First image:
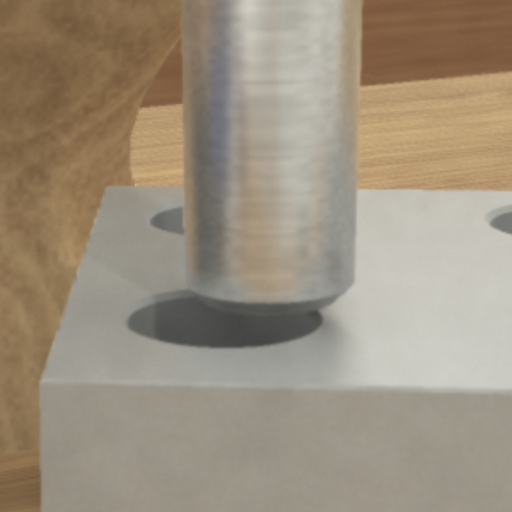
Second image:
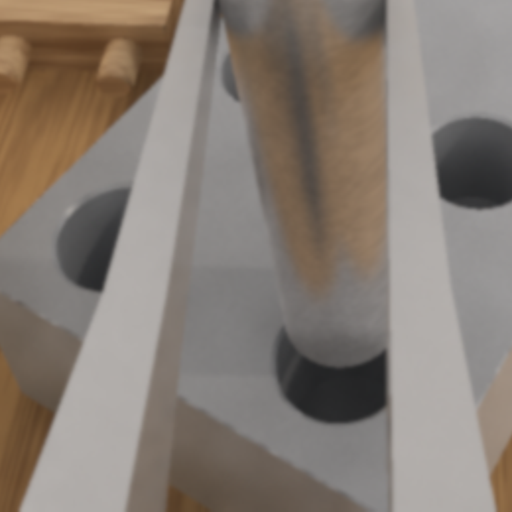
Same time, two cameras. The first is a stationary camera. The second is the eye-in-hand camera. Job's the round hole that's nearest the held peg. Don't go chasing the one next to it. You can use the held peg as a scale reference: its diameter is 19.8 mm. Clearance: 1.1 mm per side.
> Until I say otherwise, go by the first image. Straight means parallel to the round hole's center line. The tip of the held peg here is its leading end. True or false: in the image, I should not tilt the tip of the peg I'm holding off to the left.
False

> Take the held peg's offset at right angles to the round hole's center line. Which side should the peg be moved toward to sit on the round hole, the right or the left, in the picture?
left

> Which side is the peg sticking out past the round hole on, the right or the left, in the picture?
right

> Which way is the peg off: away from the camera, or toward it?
away

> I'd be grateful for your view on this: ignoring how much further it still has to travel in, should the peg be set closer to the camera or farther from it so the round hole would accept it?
closer

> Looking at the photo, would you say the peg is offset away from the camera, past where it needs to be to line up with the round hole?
Yes
